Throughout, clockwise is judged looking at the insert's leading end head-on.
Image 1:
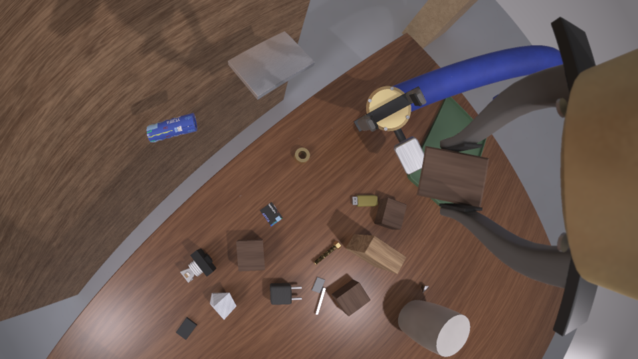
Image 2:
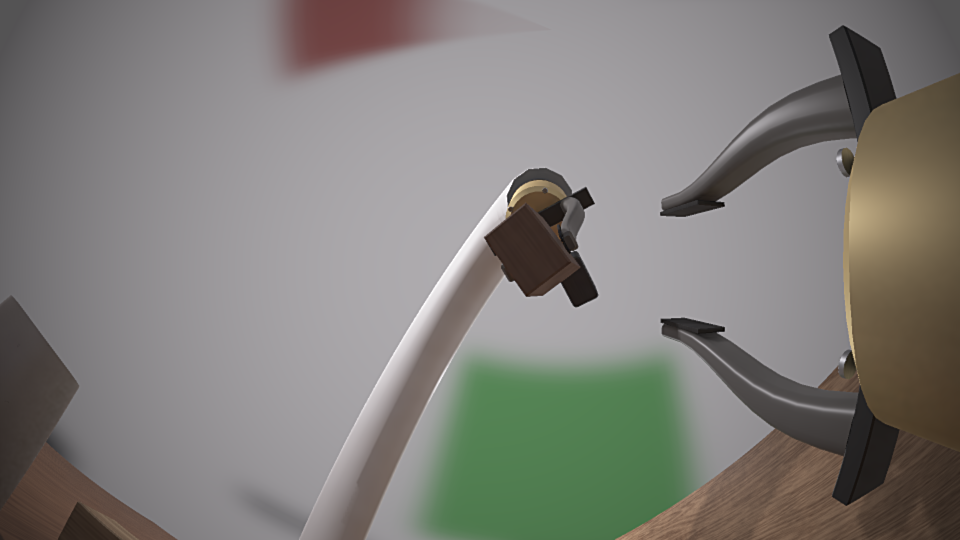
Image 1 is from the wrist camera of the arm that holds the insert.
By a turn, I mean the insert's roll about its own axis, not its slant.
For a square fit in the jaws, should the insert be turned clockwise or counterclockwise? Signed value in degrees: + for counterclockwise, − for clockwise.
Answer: -11
